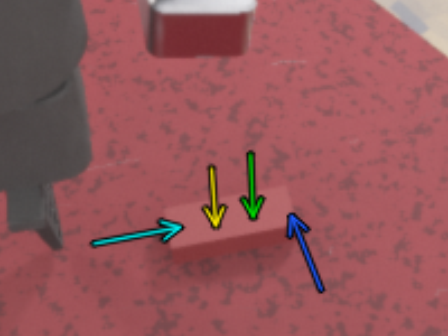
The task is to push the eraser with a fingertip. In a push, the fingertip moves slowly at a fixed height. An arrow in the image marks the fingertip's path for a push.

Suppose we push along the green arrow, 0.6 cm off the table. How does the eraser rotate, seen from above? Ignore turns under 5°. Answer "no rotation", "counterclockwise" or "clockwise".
clockwise
